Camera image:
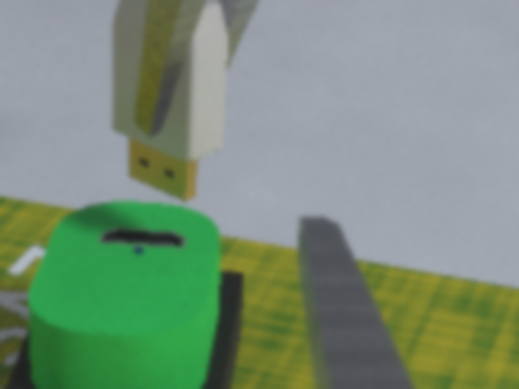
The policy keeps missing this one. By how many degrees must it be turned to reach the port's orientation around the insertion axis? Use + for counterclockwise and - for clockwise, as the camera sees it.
36°
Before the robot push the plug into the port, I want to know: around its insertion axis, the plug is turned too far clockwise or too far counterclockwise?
Too far clockwise
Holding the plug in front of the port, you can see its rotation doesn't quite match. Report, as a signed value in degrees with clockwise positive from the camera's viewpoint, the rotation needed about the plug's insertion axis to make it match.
-36 degrees
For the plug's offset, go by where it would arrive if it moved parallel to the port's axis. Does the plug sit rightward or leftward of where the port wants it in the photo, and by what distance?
Rightward, 3.9 mm
